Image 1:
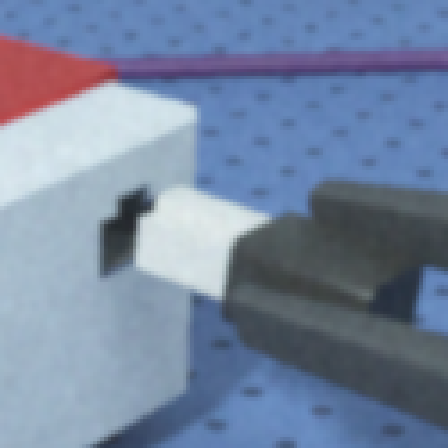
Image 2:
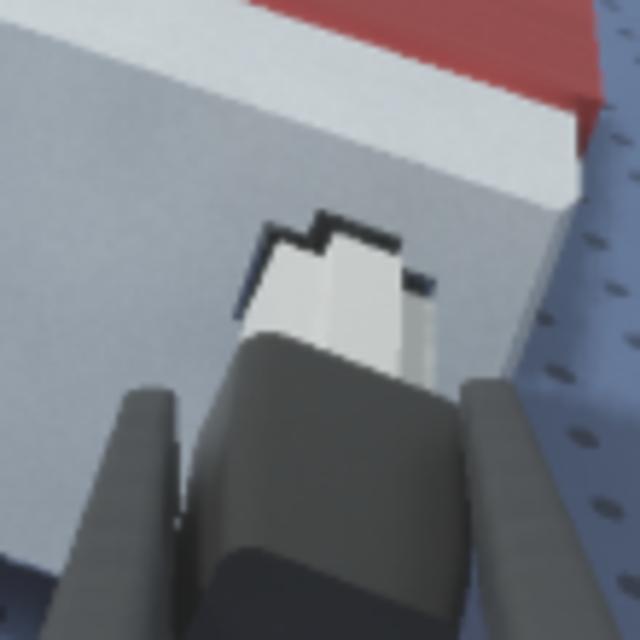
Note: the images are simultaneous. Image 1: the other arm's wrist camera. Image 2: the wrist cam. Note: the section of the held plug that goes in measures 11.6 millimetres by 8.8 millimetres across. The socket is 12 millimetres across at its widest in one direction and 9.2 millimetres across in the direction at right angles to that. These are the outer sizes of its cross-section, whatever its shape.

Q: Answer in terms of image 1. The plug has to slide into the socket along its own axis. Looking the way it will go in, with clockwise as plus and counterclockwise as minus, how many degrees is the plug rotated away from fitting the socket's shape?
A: +5°
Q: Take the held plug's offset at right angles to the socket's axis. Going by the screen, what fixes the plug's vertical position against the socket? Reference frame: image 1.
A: Bring it lower
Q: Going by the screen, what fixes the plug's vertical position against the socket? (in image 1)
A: Bring it lower
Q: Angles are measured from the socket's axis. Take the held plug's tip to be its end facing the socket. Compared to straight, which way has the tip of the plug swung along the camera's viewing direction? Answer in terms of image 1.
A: Toward the camera
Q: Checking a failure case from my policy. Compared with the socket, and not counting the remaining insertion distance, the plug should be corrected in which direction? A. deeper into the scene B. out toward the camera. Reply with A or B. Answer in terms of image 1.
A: A
